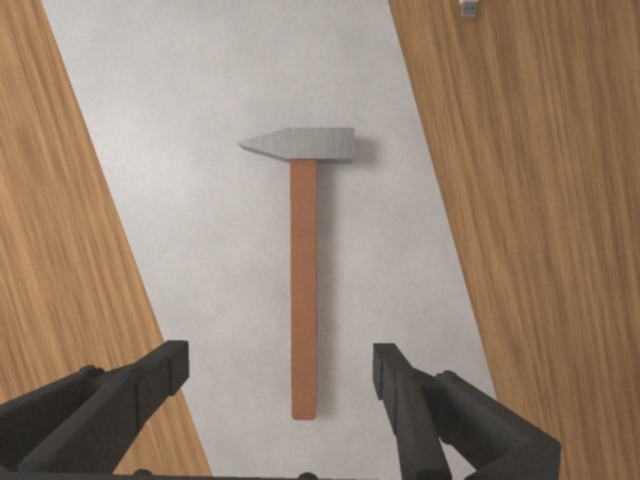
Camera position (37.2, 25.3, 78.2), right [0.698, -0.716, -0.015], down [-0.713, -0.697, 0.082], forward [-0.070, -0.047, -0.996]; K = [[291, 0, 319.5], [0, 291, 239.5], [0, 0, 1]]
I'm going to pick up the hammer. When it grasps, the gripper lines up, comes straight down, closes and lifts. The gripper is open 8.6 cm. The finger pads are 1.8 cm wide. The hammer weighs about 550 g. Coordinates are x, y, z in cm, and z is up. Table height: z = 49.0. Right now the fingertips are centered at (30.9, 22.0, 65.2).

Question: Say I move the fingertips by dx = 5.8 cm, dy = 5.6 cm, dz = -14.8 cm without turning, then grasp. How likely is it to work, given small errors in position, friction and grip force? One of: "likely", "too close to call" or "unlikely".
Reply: likely
